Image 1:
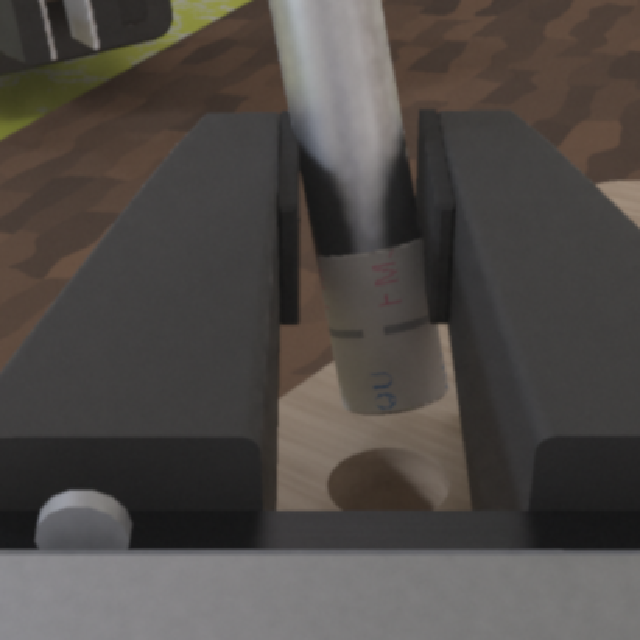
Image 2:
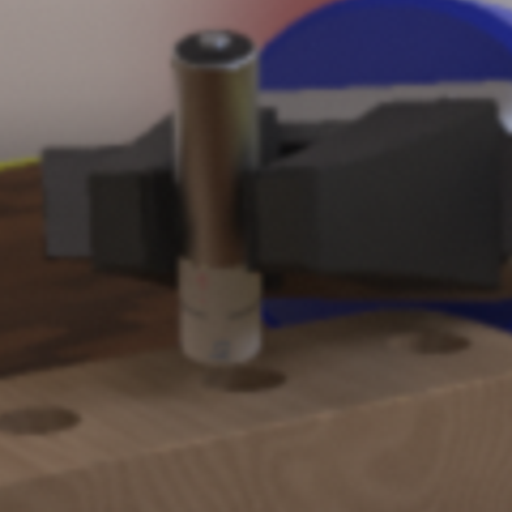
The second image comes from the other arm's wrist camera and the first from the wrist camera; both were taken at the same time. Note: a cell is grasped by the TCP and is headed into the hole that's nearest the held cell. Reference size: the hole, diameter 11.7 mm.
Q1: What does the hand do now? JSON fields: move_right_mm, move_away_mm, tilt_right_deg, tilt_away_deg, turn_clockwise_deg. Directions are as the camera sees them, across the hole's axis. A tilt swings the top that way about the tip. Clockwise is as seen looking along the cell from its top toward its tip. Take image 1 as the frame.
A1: {"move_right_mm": -1.2, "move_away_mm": -4.9, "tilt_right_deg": 7, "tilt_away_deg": -18, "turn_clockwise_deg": 0}
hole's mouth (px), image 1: (388, 483)
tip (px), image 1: (396, 400)
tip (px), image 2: (221, 345)
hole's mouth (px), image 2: (243, 379)
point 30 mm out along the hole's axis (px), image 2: (237, 163)
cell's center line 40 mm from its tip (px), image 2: (215, 76)
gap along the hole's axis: 6.2 mm
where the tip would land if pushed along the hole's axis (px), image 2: (222, 389)
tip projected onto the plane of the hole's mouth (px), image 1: (398, 453)
